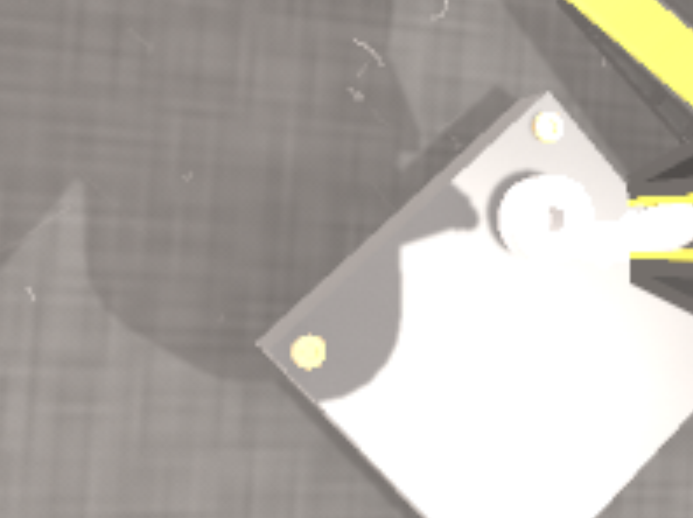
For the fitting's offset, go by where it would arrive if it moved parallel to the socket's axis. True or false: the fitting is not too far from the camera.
True

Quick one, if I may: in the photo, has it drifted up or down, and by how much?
Down, 5.8 mm

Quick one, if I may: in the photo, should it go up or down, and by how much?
Up, 5.8 mm

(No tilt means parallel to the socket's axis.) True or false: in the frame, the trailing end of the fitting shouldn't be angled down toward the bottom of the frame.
False
